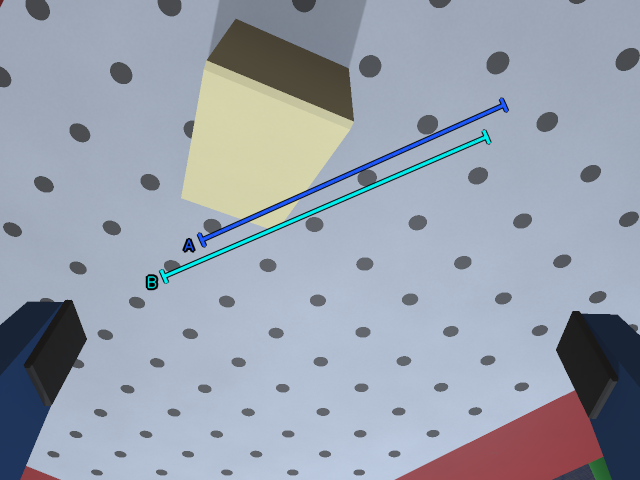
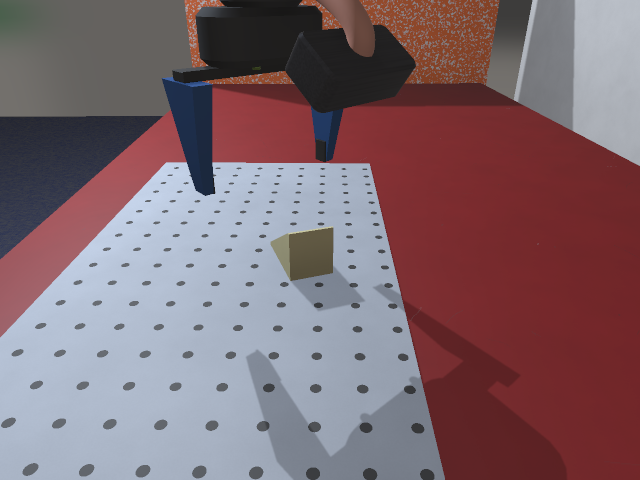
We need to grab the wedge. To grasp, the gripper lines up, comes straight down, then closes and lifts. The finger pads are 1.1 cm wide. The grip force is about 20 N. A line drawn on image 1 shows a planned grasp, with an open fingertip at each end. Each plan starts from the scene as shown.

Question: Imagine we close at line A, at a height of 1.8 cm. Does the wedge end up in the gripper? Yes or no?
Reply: No

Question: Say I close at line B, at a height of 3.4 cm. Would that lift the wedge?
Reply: No
